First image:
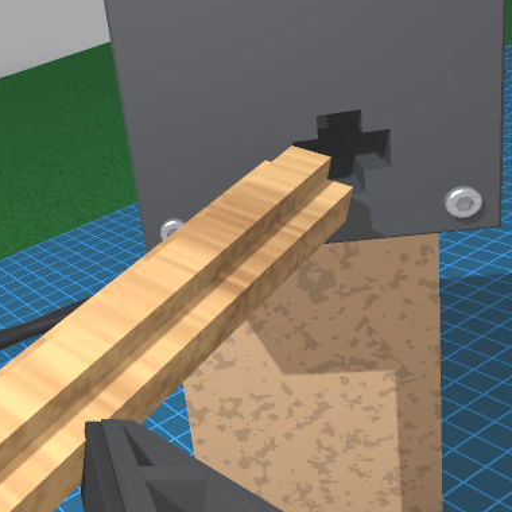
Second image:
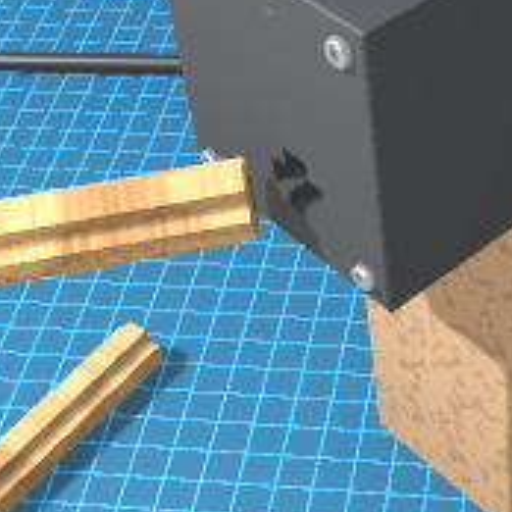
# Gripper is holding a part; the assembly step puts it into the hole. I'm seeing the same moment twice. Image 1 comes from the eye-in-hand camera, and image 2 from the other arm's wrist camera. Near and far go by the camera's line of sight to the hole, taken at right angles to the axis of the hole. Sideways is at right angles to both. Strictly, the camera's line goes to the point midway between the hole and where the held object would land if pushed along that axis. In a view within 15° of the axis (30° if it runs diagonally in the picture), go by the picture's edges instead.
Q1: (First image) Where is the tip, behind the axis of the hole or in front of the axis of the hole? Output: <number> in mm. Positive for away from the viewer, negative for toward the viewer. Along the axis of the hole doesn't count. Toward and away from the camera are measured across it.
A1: 0.6

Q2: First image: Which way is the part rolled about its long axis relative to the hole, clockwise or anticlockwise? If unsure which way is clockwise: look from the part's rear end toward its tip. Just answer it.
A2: clockwise

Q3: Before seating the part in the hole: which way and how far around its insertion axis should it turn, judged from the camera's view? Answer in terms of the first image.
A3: counterclockwise 13.3°

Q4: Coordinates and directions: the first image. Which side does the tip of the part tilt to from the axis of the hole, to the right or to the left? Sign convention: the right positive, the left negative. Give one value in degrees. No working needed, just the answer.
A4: 32.8

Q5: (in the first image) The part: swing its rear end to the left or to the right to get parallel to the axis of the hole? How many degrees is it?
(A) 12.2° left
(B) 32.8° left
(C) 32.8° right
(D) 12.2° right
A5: C

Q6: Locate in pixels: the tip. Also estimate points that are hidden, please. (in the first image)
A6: [306, 188]

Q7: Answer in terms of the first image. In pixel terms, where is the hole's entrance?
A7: [341, 154]

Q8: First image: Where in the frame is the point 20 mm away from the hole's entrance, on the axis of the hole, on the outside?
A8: [369, 204]

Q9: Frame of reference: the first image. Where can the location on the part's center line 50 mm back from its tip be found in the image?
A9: [104, 366]

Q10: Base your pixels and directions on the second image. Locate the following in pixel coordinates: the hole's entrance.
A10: [298, 186]

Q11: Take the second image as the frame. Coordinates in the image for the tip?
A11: [252, 197]

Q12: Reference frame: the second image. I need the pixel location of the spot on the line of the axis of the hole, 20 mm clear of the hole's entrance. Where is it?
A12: [204, 245]

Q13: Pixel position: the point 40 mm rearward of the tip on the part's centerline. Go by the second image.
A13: [21, 238]

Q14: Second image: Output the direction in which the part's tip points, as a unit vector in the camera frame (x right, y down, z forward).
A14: [0.98, -0.18, 0.07]

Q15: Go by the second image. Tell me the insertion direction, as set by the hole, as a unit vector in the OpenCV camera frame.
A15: [0.72, -0.50, 0.48]

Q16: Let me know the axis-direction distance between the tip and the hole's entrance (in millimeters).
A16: 5.8 mm

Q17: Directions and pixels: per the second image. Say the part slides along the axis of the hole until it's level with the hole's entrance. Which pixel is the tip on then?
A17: [278, 181]

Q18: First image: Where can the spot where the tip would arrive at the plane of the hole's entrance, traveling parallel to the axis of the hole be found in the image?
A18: [301, 174]

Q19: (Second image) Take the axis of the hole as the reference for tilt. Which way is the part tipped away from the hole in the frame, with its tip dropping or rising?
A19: dropping
